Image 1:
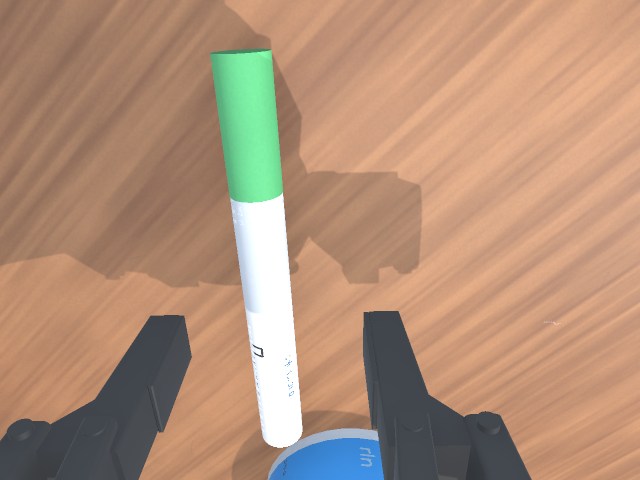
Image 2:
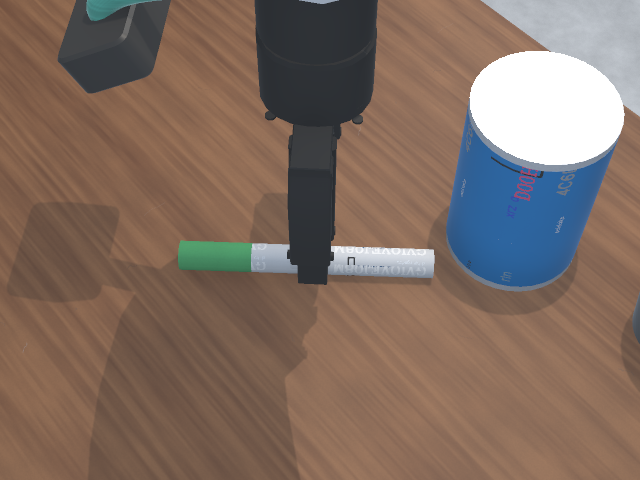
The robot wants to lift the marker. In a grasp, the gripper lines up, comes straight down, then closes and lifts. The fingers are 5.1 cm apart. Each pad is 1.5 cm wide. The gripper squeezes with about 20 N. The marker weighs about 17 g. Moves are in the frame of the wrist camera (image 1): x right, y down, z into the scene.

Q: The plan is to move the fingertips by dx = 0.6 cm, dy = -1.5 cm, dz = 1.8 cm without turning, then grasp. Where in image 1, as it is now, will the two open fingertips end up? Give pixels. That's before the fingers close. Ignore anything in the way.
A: [220, 280] and [374, 277]

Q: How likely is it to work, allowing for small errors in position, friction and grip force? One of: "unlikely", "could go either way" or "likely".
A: likely
